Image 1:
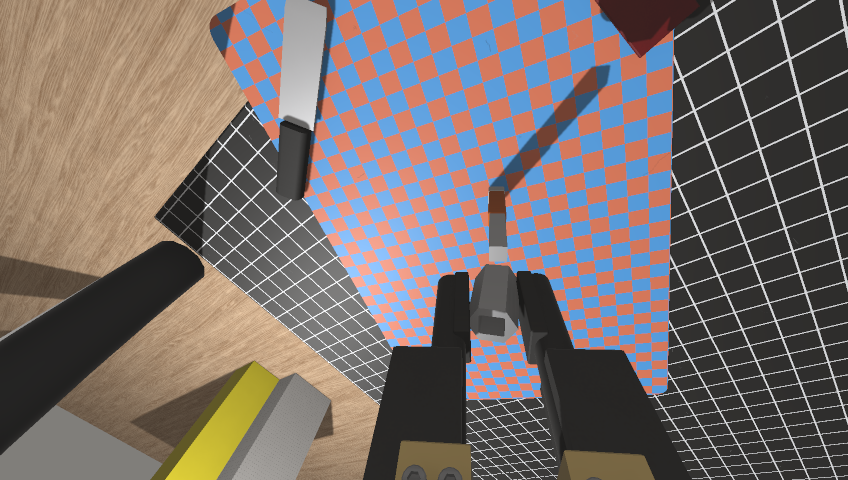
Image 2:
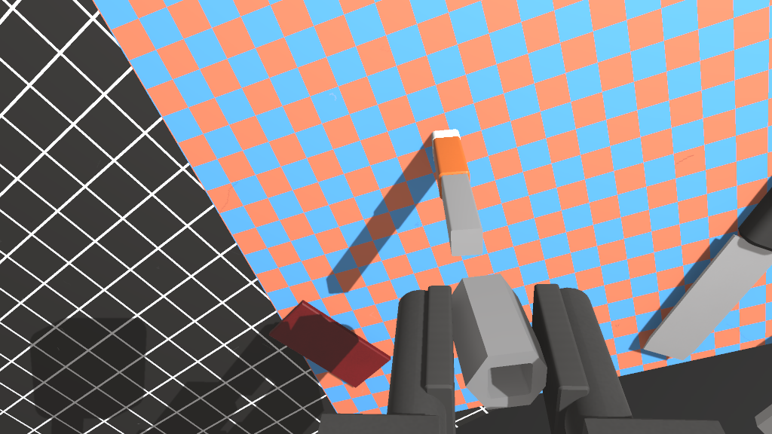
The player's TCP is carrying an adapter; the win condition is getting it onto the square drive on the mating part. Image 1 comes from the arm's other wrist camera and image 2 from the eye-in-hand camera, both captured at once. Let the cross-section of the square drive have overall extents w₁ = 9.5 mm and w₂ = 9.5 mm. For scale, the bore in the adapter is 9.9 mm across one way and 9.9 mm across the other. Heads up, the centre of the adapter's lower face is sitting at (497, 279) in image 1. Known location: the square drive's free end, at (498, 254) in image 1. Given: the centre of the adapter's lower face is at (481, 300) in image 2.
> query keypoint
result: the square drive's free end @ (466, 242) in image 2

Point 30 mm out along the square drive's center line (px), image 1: (499, 293)
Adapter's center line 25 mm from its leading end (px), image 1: (492, 320)
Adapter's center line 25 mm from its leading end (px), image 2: (506, 371)
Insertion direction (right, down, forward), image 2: [0.02, -0.51, 0.86]
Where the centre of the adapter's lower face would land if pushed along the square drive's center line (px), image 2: (469, 249)
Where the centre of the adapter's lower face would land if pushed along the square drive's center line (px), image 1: (496, 249)
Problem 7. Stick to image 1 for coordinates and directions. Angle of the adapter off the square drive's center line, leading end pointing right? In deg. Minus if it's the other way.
5
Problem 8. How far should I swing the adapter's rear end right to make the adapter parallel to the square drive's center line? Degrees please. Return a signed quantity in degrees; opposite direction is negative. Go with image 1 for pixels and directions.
5
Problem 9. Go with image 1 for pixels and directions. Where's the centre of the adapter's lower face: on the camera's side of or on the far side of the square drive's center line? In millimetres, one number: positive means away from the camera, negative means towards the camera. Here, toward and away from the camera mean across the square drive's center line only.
-3
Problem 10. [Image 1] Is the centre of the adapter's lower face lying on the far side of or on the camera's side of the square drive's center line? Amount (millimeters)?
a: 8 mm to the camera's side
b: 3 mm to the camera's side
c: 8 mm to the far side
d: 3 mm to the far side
b
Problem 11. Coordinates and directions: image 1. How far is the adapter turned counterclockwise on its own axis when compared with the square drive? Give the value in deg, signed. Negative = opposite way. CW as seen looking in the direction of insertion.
0
